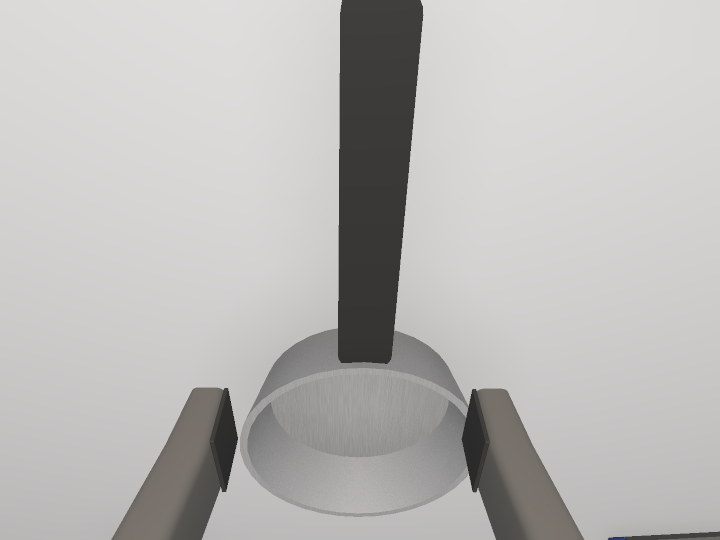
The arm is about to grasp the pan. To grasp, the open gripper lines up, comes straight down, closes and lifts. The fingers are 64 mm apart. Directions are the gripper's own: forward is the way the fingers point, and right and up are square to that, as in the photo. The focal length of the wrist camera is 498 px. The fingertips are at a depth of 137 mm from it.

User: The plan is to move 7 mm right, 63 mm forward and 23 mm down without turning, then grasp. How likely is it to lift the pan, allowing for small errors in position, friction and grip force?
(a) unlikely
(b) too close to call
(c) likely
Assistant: c
